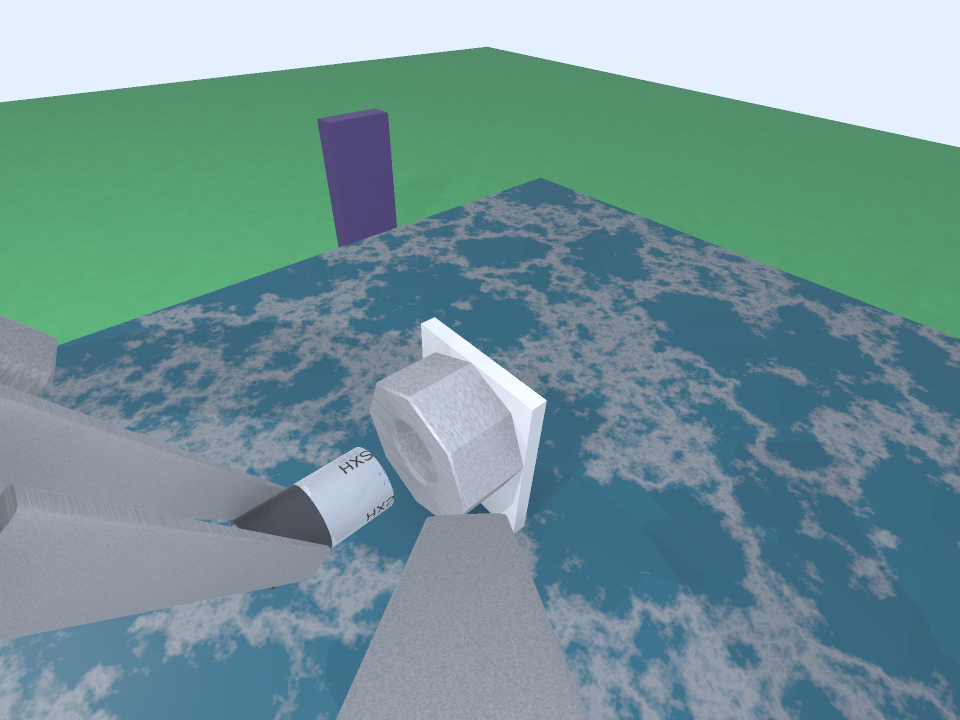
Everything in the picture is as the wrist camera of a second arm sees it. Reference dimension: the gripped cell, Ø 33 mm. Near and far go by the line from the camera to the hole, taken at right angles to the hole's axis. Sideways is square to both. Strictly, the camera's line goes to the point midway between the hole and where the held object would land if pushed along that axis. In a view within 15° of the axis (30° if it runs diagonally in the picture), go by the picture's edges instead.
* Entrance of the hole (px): (413, 453)
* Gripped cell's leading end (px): (373, 476)
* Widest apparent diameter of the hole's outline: 71 px
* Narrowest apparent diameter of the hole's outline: 24 px
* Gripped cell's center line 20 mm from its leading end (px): (337, 499)
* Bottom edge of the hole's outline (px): (432, 484)
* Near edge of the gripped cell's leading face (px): (384, 469)
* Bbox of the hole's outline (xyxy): [393, 422, 435, 484]
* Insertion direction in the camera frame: [0.75, -0.41, 0.52]
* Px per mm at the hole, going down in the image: 2.0
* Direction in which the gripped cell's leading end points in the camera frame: [0.69, -0.39, 0.61]
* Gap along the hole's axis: 2.09 cm
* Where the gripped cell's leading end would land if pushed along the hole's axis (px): (408, 454)
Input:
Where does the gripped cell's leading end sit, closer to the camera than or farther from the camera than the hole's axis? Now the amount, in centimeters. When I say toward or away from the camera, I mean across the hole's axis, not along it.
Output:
0.69 cm farther
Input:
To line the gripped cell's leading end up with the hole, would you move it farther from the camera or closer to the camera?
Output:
Closer
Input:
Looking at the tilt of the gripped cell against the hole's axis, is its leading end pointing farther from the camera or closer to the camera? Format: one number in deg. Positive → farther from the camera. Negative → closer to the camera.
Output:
6
